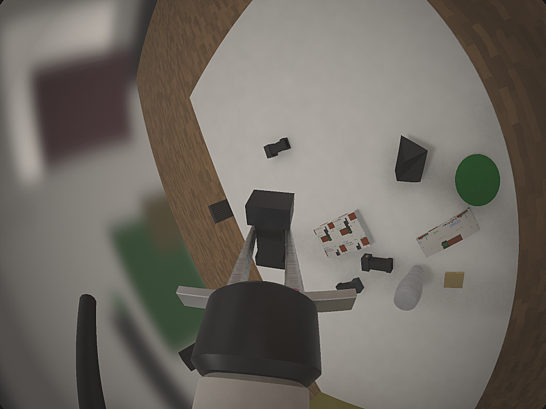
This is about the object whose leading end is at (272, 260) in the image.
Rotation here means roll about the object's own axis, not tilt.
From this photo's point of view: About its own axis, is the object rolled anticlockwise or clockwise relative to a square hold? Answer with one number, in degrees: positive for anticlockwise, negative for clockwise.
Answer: -8.4
